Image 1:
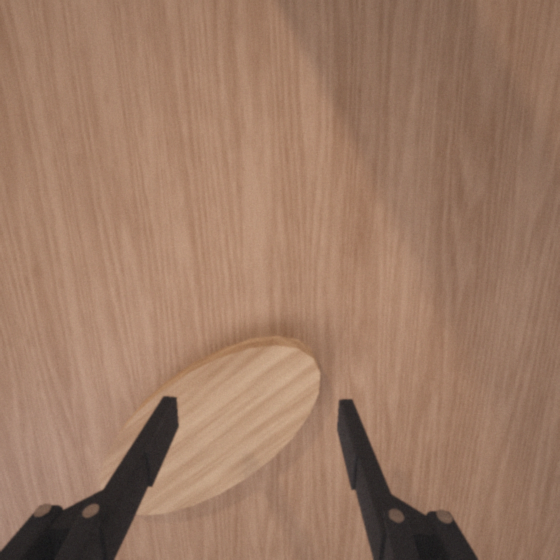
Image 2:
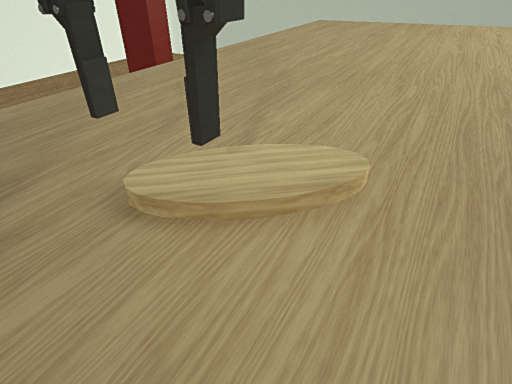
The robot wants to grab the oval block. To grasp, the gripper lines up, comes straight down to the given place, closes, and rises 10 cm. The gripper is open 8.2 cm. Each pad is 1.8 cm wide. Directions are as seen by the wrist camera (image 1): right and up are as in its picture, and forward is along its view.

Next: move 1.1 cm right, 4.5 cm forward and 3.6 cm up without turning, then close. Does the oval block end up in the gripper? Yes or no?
No
